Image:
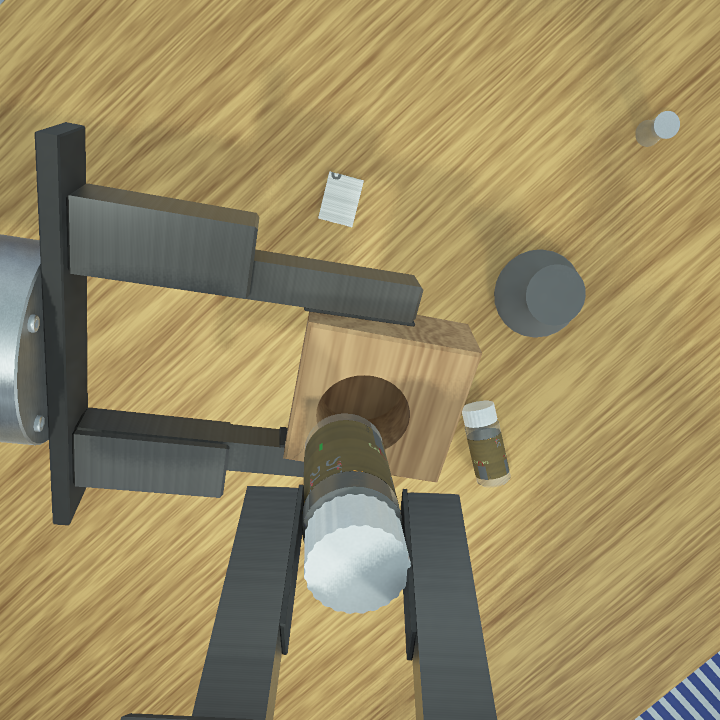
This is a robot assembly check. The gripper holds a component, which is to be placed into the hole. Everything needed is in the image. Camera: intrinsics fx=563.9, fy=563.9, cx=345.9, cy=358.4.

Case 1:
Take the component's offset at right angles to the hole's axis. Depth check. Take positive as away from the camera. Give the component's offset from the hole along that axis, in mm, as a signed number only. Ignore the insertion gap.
+2
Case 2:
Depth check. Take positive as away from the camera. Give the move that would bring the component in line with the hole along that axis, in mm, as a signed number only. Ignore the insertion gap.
-2
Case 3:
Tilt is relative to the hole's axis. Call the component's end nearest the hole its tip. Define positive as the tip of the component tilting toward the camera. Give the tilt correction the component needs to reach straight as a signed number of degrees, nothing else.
9
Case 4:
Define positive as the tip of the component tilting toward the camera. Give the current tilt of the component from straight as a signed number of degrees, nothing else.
-9
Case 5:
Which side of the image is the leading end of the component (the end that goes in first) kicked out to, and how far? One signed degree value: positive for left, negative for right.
3°
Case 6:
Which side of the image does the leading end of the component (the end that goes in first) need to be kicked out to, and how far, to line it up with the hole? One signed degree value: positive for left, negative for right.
-3°
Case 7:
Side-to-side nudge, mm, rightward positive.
7 mm
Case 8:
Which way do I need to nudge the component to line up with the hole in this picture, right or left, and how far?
Right, 7 mm
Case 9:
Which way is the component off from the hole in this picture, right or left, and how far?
Left, 7 mm
